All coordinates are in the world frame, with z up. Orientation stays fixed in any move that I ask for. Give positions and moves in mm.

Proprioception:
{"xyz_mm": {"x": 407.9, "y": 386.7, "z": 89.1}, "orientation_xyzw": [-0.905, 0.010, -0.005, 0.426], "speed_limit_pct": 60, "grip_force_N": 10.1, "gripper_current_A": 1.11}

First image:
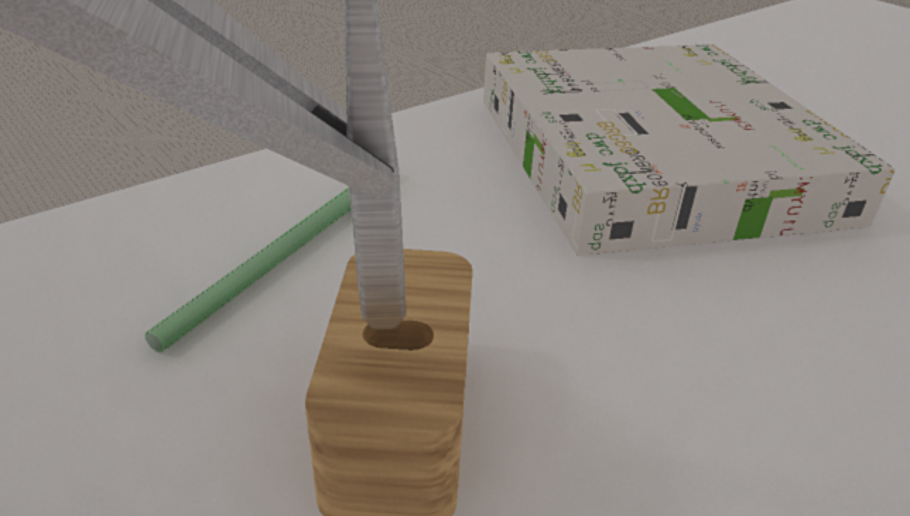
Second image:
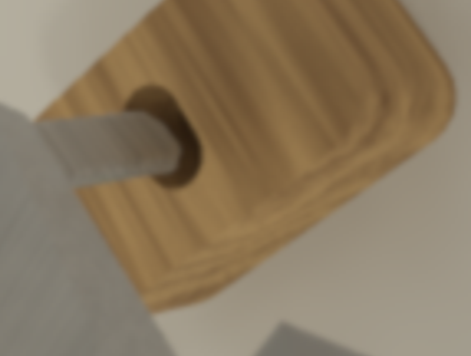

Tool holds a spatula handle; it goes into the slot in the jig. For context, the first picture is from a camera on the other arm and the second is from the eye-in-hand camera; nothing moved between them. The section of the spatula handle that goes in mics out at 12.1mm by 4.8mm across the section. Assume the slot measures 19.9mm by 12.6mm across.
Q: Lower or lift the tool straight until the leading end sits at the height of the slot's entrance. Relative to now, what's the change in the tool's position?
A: {"x": 0.0, "y": 0.0, "z": -6.1}
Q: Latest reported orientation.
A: [-0.905, 0.010, -0.005, 0.426]
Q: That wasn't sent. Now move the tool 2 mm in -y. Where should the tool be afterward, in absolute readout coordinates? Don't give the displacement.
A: {"x": 407.9, "y": 384.7, "z": 89.1}
